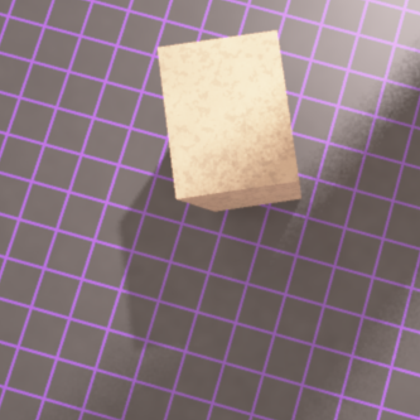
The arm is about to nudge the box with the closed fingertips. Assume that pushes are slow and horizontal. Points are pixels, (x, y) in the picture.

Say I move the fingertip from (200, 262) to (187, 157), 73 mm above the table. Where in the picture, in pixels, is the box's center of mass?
(240, 135)

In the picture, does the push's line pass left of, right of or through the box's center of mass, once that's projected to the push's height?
Left of it

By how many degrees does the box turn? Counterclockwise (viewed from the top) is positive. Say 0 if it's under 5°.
-15
